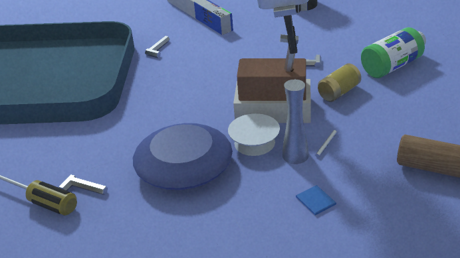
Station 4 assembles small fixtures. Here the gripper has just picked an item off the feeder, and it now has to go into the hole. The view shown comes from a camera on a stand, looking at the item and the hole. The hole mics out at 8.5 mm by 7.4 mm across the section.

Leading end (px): (288, 69)
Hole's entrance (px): (289, 69)
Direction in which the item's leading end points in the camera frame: [-0.15, 0.75, 0.65]
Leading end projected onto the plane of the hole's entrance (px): (288, 70)
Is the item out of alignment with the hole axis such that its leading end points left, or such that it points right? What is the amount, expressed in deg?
9° left
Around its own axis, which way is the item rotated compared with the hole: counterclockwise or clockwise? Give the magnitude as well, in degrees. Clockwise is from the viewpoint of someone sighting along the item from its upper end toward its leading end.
Can't tell exactly from this view: somewhere between 40° clockwise and 14° counterclockwise. I'd look again from closer, or from another side.
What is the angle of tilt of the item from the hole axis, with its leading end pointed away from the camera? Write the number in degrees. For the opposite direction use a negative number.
6
